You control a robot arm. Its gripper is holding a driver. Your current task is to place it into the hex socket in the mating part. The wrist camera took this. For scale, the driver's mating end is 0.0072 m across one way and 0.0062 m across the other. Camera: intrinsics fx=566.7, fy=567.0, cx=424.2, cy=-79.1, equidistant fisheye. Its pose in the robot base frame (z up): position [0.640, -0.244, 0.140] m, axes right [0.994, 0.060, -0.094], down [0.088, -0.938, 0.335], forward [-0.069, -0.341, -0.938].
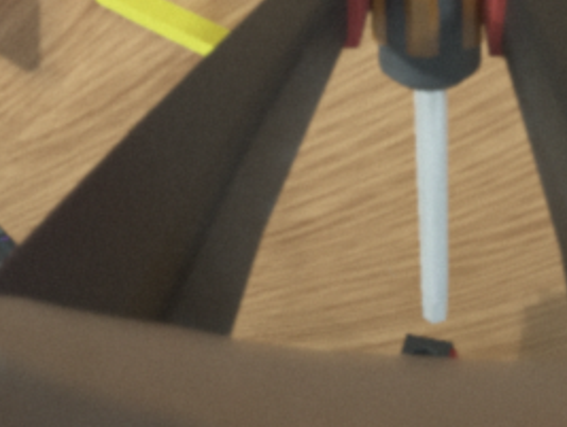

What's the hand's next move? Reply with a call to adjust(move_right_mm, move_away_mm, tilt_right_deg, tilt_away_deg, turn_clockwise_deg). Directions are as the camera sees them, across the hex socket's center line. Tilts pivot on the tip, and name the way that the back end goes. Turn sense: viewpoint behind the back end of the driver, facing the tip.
adjust(-1.7, 1.2, 5, 2, -4)

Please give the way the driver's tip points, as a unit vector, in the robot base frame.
[0.09, -0.99, 0.11]

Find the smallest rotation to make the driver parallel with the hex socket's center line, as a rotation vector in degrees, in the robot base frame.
[-2, -1, -5]

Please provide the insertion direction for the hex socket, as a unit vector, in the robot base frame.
[0.00, -0.99, 0.14]

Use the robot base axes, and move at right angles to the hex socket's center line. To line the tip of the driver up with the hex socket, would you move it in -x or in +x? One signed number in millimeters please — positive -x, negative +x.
1.6

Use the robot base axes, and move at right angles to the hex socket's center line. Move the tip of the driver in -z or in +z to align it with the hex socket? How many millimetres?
-z, 1.2 mm
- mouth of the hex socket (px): (424, 355)
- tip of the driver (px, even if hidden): (435, 314)
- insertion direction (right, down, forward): [-0.07, 0.98, 0.20]
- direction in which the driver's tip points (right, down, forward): [0.02, 0.97, 0.23]
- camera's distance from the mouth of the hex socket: 19.6 cm
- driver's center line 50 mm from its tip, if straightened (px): (453, 188)
